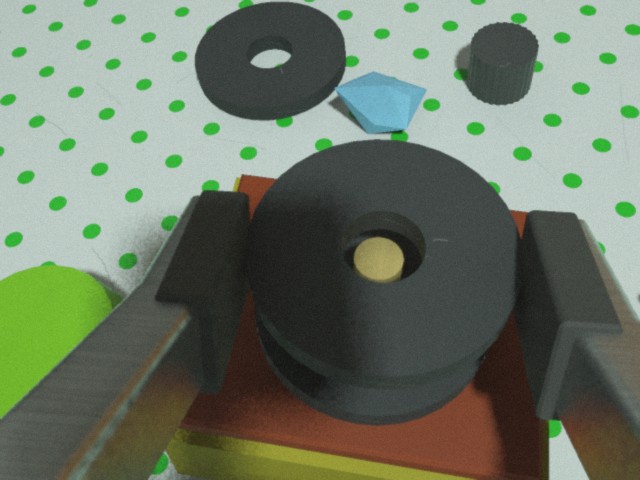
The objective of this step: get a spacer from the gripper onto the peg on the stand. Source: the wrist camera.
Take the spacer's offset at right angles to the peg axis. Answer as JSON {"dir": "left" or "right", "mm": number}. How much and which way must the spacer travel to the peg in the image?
{"dir": "left", "mm": 1}

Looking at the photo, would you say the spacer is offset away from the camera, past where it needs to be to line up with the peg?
No

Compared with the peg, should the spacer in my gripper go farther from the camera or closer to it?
It should go farther from the camera.

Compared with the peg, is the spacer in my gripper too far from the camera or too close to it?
It's too close to the camera.
